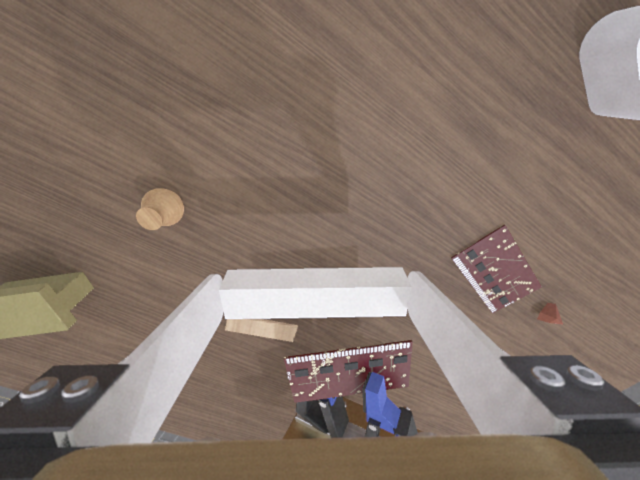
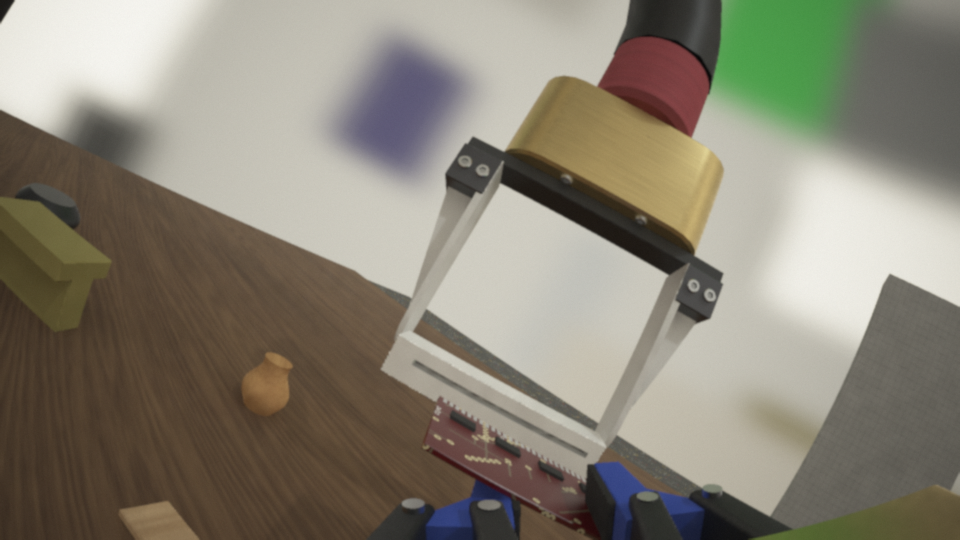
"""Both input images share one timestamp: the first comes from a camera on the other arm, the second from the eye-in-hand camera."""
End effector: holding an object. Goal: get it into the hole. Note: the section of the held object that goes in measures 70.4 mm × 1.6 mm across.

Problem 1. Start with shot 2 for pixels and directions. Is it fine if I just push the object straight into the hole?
Not yet. Tilt the object's tail end 5° to the left and 2° toward the top of the picture, pivoting on its leading end. Turn it 3° anticlockwise, as seen from its tail end. Move the object 13 mm to the left and 7 mm toward the top of the picture. Then guide it straight in.

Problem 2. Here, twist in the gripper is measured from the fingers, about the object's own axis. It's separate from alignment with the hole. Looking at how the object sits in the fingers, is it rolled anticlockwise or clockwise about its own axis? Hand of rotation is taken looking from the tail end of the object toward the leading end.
clockwise
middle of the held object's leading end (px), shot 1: (348, 349)
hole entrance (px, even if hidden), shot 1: (320, 308)
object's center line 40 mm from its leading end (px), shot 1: (351, 393)
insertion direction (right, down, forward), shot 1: [0.00, -0.87, -0.49]
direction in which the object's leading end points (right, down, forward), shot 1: [-0.10, -0.87, -0.49]
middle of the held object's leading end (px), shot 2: (540, 456)
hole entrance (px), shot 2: (500, 410)
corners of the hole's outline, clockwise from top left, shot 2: (416, 360), (586, 452), (583, 457), (413, 365)
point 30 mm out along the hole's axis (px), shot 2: (496, 434)
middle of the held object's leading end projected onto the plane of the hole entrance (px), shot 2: (537, 430)
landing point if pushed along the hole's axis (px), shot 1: (351, 308)

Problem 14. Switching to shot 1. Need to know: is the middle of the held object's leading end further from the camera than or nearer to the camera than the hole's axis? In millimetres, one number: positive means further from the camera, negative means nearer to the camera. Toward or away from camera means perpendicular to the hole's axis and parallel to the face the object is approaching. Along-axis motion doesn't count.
1

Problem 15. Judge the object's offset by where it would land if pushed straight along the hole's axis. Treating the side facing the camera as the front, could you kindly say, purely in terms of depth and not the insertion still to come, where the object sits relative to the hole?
Behind it
